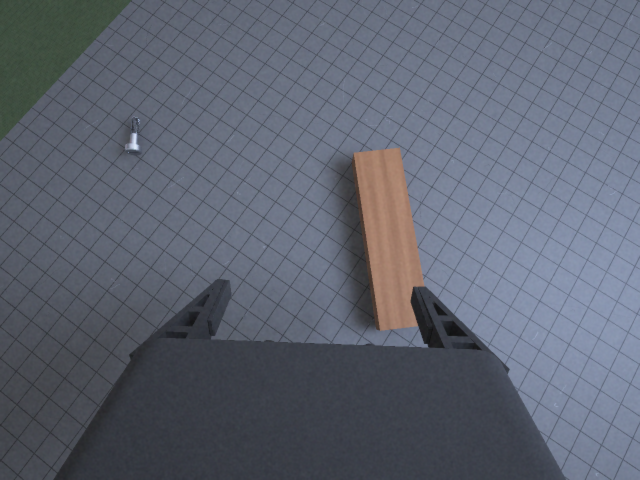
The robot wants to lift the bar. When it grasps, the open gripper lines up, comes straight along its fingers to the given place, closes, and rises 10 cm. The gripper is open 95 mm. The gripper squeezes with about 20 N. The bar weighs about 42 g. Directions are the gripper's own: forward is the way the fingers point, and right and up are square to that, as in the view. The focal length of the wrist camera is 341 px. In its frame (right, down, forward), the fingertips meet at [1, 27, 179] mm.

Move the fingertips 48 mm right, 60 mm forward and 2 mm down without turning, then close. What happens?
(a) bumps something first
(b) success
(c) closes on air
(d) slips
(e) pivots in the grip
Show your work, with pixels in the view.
Open fingertips: [323, 239] and [463, 244]
Their height above the table: 18 mm
Way in: clear.
The fingers overlap it by 2 mm from their tips.
Width at the pads: 34 mm
Once gripped, the pads press on it about 10° from head-on.
Weight: about 42 g
Center of mass: [388, 236]
The pads can hold that.
Answer: b

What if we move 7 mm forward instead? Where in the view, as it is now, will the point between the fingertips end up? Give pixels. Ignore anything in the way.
[321, 283]

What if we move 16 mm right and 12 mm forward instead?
[351, 278]
